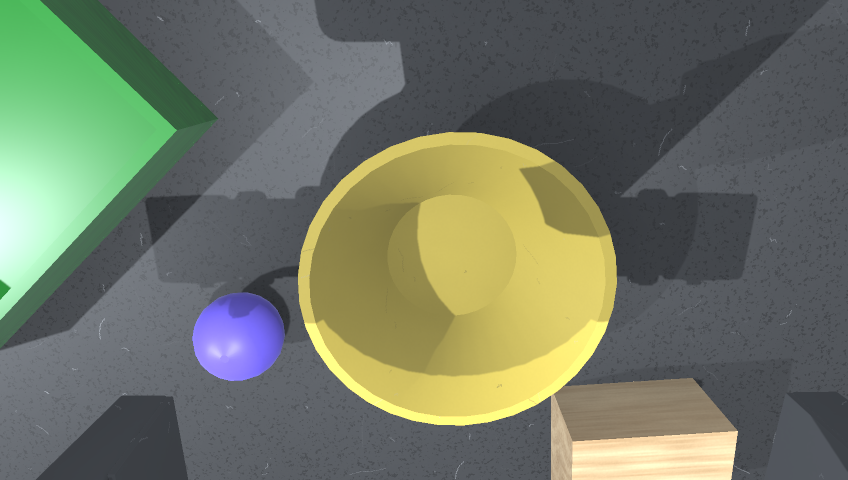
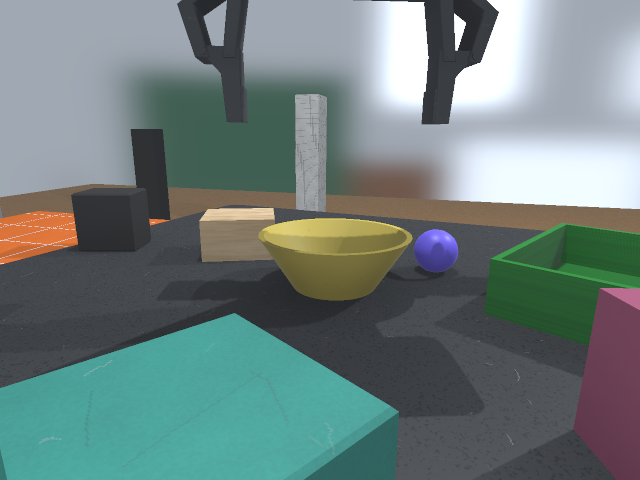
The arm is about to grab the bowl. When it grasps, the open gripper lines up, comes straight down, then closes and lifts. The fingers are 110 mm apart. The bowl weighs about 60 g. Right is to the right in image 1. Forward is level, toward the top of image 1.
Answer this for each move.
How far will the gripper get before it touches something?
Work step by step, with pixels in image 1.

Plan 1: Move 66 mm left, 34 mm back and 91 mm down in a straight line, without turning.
Path of the gripper's tip: (477, 445) to (272, 353)
Height above the table: 104 mm to 13 mm
After 98 mm, a finger hits the bowl at (478, 388).
Answer: About 98 mm
